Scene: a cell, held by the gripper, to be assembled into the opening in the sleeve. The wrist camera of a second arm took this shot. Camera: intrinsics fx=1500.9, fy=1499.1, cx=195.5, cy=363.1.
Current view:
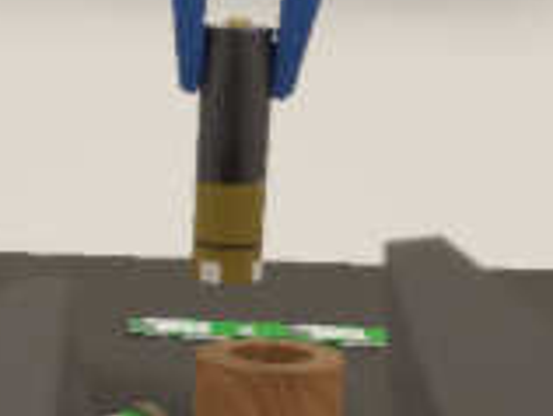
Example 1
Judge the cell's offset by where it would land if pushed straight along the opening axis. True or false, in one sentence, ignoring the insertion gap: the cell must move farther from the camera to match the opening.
False, it must not move farther from the camera.
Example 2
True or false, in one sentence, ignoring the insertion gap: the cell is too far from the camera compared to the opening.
True, it is too far from the camera.
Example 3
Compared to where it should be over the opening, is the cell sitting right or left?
left
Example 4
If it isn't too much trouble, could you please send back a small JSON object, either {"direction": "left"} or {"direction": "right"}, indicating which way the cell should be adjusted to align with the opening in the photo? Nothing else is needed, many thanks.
{"direction": "right"}
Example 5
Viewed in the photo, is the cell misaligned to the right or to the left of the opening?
Left
